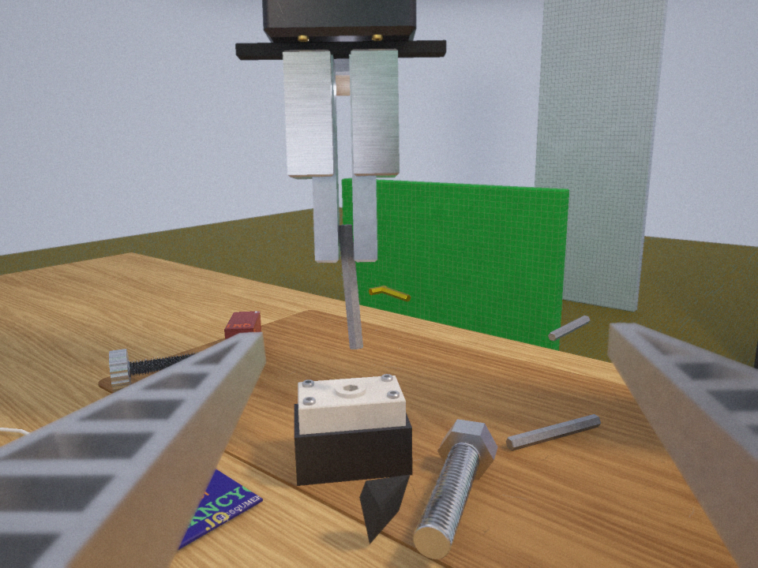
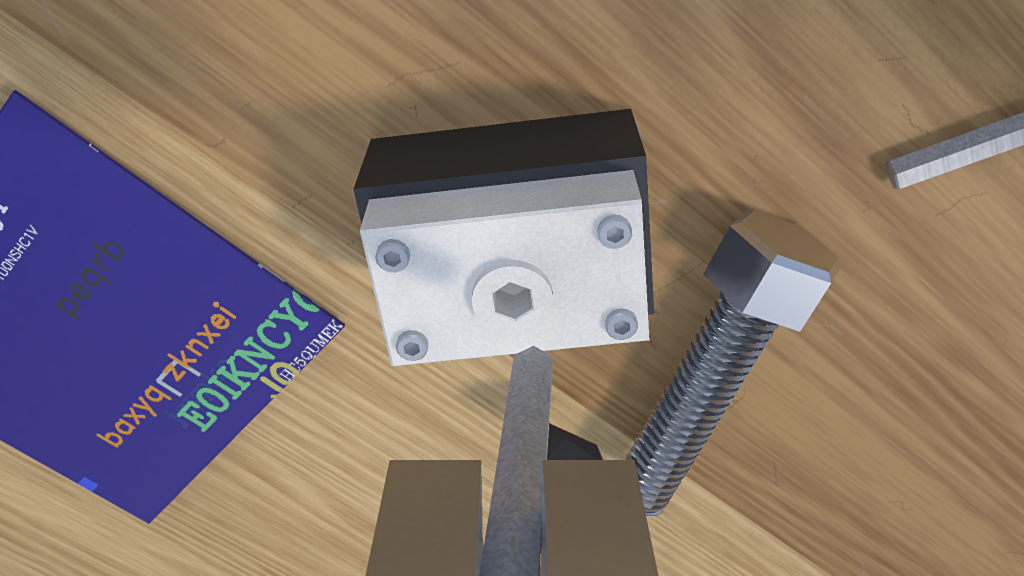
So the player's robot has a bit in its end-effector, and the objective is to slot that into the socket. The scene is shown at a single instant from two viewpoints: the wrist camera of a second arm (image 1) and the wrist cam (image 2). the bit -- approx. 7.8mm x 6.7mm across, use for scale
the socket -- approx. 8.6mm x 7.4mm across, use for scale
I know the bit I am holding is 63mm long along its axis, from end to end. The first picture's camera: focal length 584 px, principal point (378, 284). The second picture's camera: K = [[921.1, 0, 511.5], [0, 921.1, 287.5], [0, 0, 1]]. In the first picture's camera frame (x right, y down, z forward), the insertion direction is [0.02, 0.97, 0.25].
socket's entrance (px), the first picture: (350, 387)
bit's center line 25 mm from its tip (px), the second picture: (525, 437)
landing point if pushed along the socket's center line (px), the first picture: (357, 387)
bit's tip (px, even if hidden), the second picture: (533, 364)
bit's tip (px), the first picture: (356, 348)
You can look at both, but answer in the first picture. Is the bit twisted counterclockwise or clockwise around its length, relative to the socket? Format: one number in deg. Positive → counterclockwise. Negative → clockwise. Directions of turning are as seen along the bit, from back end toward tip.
-7
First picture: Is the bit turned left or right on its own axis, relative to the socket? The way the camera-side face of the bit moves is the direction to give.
left
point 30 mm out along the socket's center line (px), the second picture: (512, 396)
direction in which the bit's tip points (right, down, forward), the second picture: [0.07, -0.36, 0.93]
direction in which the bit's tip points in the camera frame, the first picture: [0.09, 0.99, 0.09]
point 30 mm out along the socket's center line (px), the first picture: (348, 332)
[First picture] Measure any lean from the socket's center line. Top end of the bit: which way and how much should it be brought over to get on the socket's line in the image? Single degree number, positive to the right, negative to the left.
4°
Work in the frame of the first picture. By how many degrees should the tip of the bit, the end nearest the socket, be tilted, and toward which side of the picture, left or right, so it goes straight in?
4° to the left
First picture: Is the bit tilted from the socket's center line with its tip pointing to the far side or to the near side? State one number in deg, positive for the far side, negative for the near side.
-10
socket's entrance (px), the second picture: (512, 301)
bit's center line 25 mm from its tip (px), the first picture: (352, 299)
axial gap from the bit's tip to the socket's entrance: 2.15 cm
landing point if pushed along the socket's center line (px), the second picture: (531, 299)
